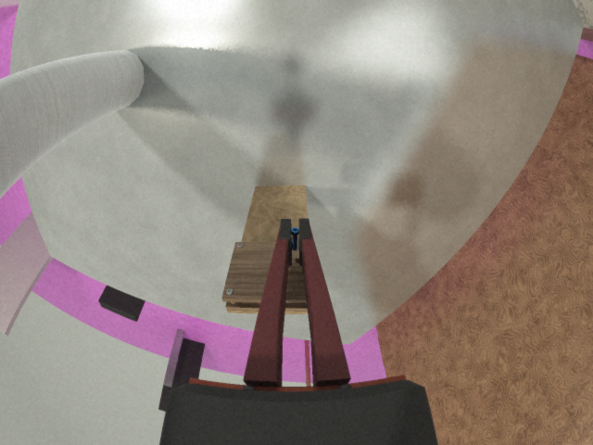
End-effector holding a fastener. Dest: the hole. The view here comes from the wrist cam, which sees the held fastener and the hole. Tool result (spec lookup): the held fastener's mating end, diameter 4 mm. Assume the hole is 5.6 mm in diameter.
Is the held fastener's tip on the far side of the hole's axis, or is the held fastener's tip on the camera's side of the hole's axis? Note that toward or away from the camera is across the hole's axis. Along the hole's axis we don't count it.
Far side
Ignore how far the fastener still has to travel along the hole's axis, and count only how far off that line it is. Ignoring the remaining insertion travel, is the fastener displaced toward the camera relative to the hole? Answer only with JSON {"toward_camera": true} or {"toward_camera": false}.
{"toward_camera": false}
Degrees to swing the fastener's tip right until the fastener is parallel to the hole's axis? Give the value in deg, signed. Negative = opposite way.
1.9
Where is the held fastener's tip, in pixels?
[294, 248]
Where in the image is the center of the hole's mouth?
[298, 260]
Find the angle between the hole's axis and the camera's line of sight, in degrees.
42.5
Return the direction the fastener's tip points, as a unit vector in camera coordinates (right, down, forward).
[-0.02, 0.76, 0.65]
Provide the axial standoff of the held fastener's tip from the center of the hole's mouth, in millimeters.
10.4
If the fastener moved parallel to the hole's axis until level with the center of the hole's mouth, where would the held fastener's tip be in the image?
[294, 258]
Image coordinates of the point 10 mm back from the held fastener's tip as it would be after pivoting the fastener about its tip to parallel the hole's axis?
[294, 239]
